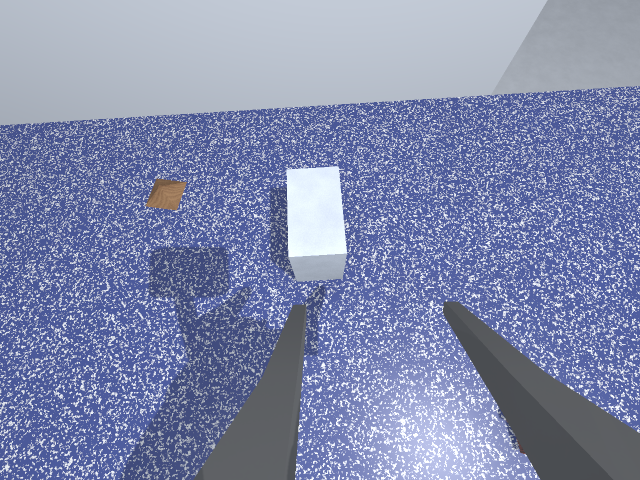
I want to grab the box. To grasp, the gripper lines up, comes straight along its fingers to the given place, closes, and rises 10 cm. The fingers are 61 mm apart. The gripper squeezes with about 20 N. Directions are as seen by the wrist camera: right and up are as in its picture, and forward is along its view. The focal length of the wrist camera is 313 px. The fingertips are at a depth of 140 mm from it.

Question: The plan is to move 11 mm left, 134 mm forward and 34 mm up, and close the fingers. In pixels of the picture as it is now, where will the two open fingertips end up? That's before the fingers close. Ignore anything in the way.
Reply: (300, 237) and (370, 235)

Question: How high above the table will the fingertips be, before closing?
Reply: 60 mm

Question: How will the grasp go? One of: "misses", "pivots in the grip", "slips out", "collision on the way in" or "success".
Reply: collision on the way in
